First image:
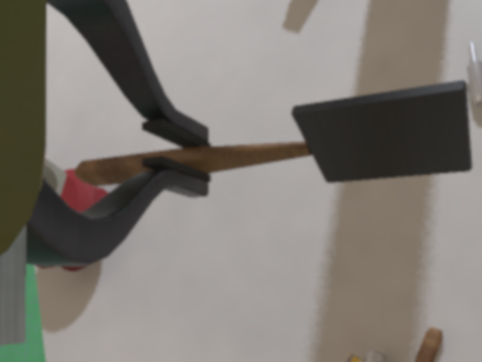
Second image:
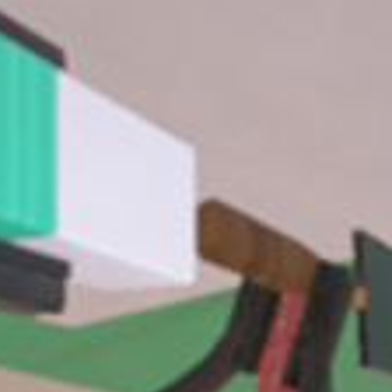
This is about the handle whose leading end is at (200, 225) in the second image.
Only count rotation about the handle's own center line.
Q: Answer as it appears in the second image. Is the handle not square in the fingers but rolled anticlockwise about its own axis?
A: yes
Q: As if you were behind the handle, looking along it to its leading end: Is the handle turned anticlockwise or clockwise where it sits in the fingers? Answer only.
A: clockwise
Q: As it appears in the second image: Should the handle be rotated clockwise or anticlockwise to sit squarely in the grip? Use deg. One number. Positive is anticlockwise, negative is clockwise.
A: -22
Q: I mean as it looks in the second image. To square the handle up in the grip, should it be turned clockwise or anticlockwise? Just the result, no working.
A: clockwise
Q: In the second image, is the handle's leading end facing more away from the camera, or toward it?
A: toward
